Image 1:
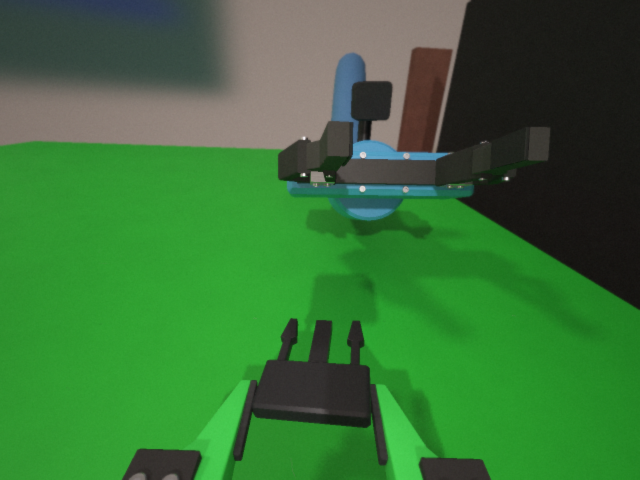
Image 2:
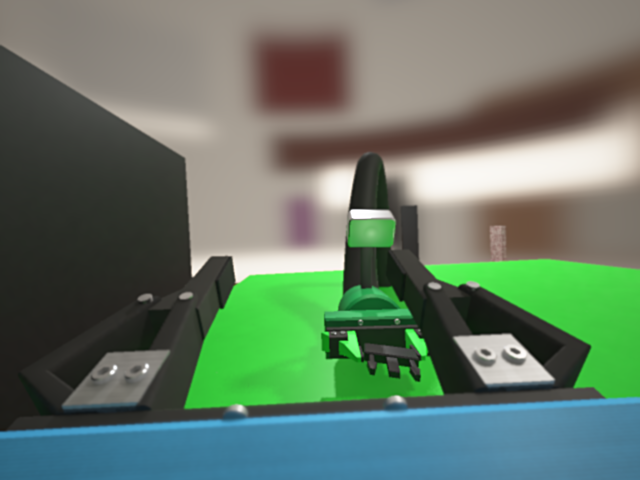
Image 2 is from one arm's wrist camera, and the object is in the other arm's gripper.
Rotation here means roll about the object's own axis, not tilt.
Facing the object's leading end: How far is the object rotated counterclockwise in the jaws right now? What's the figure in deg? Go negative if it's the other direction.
-6.5
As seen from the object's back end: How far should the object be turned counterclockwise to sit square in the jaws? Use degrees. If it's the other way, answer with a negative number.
-6.5
